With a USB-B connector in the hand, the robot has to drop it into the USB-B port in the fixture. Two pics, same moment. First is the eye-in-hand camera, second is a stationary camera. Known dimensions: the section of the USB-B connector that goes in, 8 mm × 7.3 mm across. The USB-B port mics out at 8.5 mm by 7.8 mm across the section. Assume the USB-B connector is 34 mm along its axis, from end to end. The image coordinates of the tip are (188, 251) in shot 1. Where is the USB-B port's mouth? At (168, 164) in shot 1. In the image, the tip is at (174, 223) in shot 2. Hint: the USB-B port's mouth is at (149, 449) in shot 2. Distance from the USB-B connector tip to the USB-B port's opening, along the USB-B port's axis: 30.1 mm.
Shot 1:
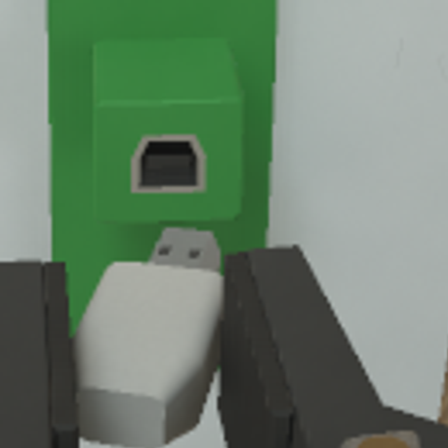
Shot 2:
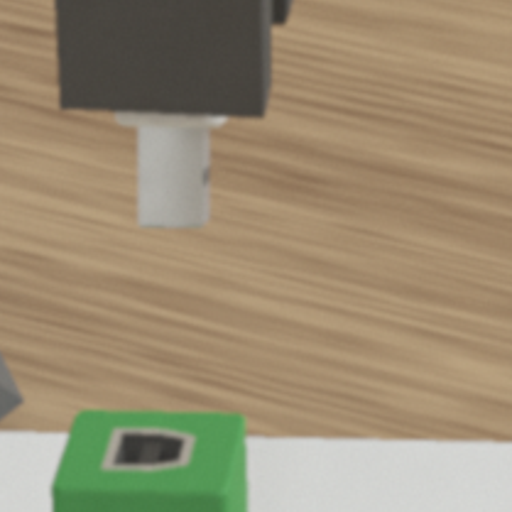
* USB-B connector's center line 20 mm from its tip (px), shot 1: (151, 343)
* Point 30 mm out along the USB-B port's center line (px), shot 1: (180, 279)
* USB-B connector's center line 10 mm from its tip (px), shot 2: (174, 137)
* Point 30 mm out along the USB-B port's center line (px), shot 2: (138, 220)
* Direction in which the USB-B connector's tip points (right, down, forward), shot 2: [-0.03, 0.98, 0.19]
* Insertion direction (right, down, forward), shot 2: [-0.02, 0.89, 0.45]
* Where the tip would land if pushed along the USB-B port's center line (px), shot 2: (184, 453)
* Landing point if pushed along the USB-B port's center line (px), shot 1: (174, 138)
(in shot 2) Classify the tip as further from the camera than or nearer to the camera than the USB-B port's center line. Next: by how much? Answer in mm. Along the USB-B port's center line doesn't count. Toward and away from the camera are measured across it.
1.5 mm nearer
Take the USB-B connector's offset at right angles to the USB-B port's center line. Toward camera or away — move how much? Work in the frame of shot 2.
1.5 mm away from the camera.
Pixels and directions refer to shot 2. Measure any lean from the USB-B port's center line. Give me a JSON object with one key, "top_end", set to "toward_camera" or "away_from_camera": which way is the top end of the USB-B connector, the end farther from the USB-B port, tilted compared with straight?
{"top_end": "away_from_camera"}
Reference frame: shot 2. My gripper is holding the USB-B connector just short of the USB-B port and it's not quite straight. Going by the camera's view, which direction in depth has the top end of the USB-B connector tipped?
Away from the camera
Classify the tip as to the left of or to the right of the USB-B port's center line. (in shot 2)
Right
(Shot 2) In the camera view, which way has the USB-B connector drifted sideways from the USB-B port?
To the right
